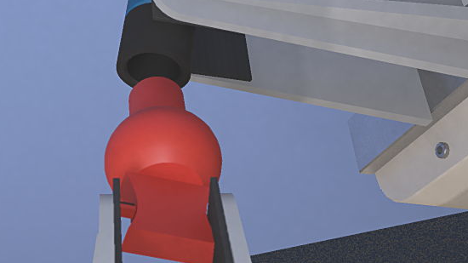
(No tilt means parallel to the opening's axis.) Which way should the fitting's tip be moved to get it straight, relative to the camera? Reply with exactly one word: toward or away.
toward
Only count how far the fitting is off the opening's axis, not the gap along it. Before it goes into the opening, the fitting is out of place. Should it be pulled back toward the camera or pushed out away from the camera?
Pushed out
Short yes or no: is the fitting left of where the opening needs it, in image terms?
No
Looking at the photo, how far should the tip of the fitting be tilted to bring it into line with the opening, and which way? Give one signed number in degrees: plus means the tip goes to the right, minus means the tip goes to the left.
8°
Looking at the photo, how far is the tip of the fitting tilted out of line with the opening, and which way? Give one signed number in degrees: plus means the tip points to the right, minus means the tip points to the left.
-8°
